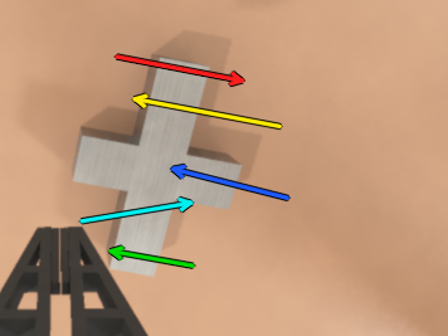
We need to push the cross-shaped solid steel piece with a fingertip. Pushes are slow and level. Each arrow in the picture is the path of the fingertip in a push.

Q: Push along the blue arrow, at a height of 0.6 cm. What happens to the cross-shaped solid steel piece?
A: It slides along with almost no turn.
